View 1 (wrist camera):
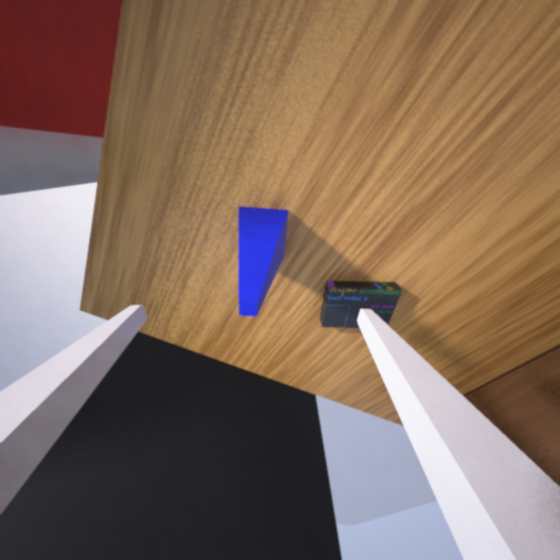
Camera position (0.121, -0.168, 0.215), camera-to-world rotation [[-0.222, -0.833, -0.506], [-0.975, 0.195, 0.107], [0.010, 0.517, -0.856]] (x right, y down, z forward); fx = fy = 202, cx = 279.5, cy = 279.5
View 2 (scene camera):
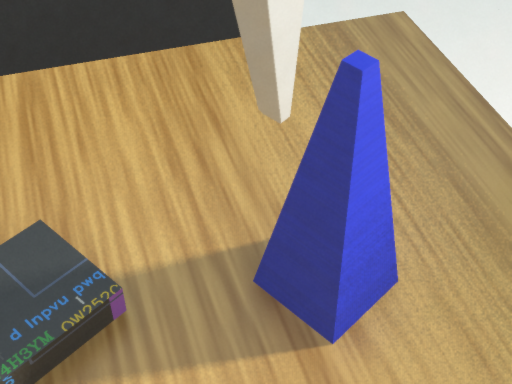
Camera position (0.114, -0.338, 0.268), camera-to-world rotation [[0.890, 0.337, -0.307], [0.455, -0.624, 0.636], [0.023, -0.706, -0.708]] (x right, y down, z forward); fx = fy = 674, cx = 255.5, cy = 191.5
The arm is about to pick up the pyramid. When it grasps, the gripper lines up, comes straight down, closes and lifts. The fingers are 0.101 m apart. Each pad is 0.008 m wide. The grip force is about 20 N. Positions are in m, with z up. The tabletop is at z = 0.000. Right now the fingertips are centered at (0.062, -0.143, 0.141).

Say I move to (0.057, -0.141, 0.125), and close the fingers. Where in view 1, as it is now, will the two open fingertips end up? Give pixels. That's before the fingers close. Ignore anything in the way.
(163, 299) and (345, 302)

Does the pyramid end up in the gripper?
Yes.

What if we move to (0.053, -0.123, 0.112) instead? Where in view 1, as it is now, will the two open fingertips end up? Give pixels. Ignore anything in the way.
(151, 298) and (312, 301)

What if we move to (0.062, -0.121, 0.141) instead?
(104, 319) and (314, 322)

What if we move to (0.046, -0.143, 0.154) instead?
(150, 356) and (369, 359)

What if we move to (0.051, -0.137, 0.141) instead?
(148, 330) and (348, 332)
